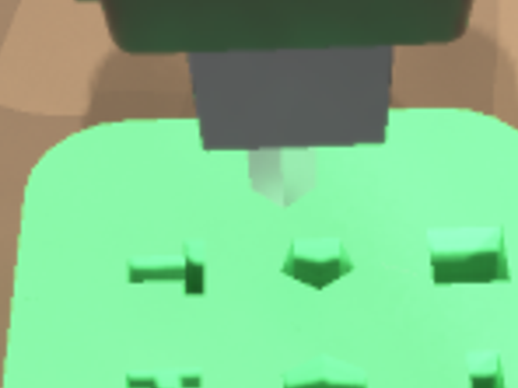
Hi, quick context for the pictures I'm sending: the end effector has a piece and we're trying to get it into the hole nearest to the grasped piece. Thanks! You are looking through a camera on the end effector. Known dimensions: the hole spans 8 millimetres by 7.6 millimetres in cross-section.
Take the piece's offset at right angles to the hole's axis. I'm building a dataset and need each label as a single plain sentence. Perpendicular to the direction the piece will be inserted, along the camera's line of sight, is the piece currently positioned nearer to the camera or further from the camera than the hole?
It is positioned further from the camera.

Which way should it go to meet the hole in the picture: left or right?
Right

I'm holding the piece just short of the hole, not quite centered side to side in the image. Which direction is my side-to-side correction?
Rightward.

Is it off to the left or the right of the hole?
left

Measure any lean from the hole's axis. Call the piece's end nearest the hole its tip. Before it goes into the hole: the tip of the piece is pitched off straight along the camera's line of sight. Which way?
Away from the lens

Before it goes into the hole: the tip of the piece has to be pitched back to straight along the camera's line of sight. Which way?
Toward the lens

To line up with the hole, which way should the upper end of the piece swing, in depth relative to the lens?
Away from the lens
